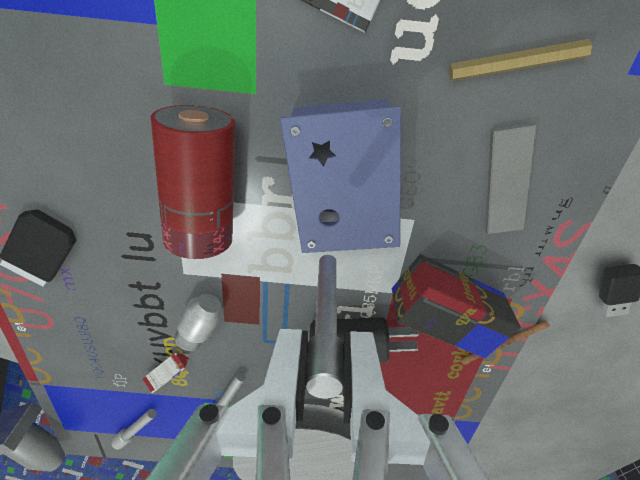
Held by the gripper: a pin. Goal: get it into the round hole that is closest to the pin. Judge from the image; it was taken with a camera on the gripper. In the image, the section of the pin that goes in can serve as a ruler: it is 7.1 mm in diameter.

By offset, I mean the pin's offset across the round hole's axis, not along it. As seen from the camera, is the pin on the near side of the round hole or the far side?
far
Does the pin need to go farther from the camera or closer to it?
Closer to the camera, by 0.8 mm.
